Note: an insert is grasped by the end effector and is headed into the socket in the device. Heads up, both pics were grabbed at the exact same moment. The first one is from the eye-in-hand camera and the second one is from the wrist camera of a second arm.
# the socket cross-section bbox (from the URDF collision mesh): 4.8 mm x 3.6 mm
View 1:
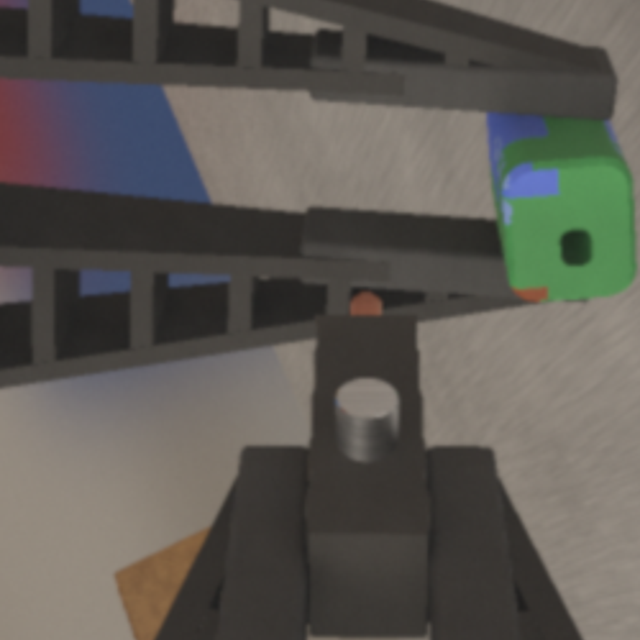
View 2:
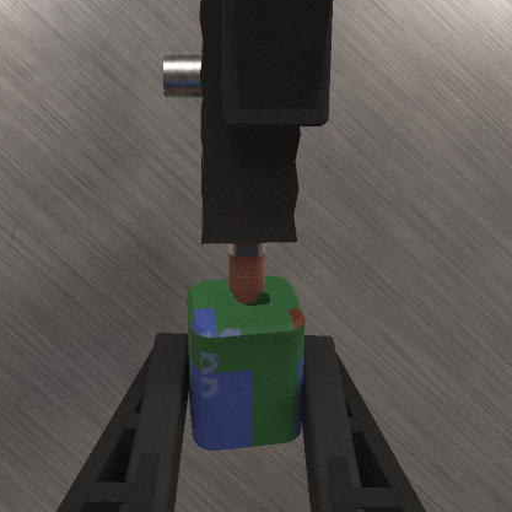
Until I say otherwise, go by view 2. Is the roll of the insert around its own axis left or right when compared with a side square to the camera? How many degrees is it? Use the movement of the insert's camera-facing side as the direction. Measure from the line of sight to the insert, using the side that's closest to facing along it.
Right, 4 deg
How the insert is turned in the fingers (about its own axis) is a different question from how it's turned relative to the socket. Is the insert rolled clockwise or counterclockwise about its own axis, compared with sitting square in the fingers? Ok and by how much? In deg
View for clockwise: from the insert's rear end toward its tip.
0 deg
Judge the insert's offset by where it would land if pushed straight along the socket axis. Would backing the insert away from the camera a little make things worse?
No
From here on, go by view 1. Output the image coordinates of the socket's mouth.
(576, 247)
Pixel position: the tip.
(366, 303)
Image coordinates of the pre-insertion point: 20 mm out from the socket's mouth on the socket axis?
(607, 353)
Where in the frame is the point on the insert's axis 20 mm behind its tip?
(367, 431)
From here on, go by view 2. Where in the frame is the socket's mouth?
(255, 298)
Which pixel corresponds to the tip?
(246, 298)
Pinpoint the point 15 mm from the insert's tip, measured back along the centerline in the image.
(247, 182)
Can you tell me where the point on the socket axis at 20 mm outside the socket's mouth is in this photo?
(256, 183)
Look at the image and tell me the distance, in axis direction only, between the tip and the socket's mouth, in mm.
16 mm
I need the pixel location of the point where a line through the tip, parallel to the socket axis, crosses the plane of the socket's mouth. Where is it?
(245, 411)
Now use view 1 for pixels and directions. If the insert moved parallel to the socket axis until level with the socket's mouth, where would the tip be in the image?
(365, 224)
